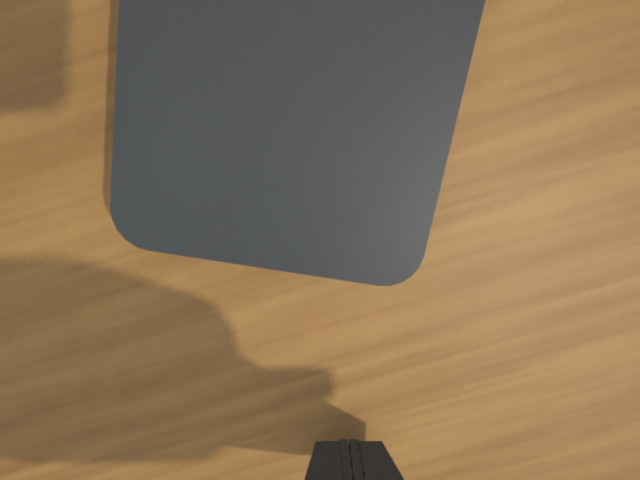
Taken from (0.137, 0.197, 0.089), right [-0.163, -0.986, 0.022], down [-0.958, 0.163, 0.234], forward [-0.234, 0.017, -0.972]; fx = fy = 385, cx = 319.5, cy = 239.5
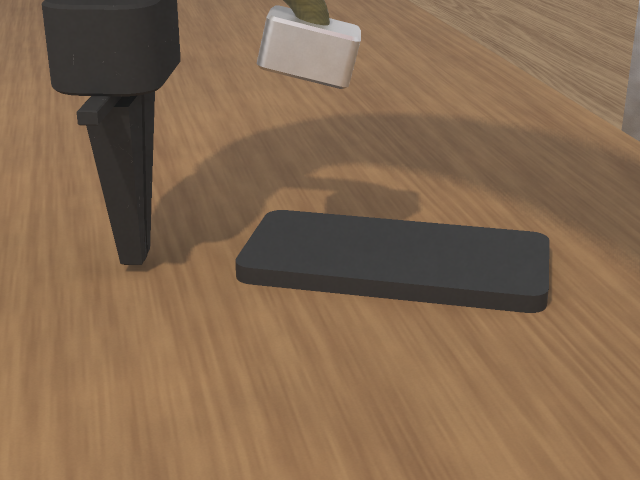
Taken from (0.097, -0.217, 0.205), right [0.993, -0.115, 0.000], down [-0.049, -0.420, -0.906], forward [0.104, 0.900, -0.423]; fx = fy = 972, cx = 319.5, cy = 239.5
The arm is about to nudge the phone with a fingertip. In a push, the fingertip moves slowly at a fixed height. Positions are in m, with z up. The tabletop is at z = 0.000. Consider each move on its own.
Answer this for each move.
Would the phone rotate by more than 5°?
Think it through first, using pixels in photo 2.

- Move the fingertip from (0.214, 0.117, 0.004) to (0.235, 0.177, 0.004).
Center of mass: (395, 256)
Path: (510, 328) to (515, 261)
Looking along the push, its line passes 0.056 m right of the center of mass.
Pushing on the right turns it counterclockwise.
Answer: Yes

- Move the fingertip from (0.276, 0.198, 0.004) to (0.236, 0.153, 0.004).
Center of mass: (395, 256)
Path: (585, 238) to (534, 285)
Looking along the push, its line passes 0.065 m left of the center of mass.
Pushing on the left turns it clockwise.
Answer: Yes

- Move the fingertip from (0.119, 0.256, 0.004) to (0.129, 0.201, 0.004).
Center of mass: (395, 256)
Path: (258, 206) to (286, 250)
Looking along the push, its line passes 0.048 m right of the center of mass.
Pushing on the right turns it counterclockwise.
Answer: Yes

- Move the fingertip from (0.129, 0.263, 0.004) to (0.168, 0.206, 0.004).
Center of mass: (395, 256)
Path: (276, 200) to (365, 241)
Looking along the push, its line passes 0.001 m left of the center of mass.
The fingertip meets that side 54° from head-on, so it slides along it, and the force ends up right of the center of mass.
That turns it counterclockwise.
Answer: Yes

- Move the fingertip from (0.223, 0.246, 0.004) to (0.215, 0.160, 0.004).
Center of mass: (395, 256)
Path: (455, 204) to (485, 280)
Looking along the push, its line passes 0.038 m left of the center of mass.
Pushing on the left turns it clockwise.
Answer: Yes

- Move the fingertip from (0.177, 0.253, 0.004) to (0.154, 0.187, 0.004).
Center of mass: (395, 256)
Path: (367, 204) to (341, 260)
Looking along the push, its line passes 0.024 m right of the center of mass.
Pushing on the right turns it counterclockwise.
Answer: Yes
